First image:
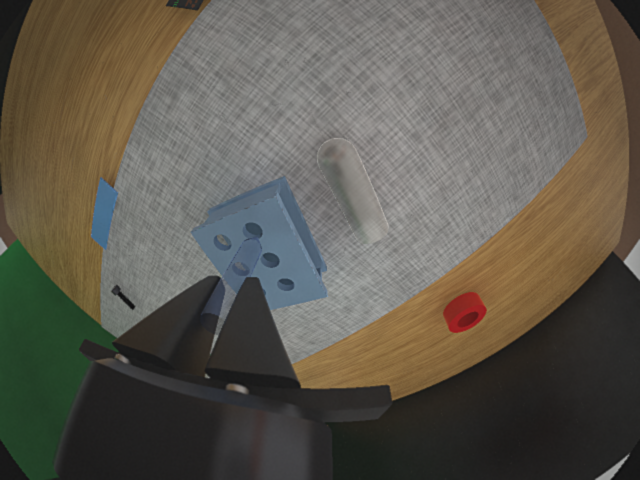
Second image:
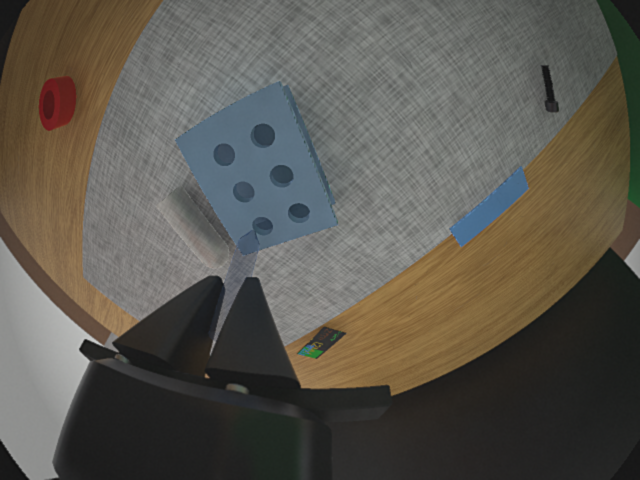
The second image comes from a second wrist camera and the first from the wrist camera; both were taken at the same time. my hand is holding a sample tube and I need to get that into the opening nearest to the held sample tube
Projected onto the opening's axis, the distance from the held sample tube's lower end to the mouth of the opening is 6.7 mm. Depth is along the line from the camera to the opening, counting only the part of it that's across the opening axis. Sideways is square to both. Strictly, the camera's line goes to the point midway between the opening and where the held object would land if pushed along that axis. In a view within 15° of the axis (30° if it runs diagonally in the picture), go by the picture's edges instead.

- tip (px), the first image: (256, 239)
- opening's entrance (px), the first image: (252, 231)
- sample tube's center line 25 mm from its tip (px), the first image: (242, 265)
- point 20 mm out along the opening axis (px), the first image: (243, 253)
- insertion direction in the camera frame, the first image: [0.00, -0.56, 0.83]
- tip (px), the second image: (253, 231)
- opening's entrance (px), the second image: (262, 226)
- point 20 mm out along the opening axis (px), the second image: (254, 247)
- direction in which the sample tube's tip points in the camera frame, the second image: [-0.01, -0.64, 0.76]
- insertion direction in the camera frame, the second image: [0.00, -0.56, 0.83]
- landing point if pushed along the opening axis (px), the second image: (255, 225)
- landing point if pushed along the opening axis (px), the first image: (259, 232)

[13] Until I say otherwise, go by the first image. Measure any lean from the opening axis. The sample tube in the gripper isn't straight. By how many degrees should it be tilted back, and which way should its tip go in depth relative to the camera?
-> 5°, tip toward the camera

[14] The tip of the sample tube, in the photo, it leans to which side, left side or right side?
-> right

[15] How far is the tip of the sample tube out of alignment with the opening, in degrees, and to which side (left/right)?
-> 4 degrees, right

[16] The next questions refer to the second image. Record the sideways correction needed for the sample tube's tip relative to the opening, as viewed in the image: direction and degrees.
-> Right, 4°

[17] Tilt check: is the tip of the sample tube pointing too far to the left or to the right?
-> left
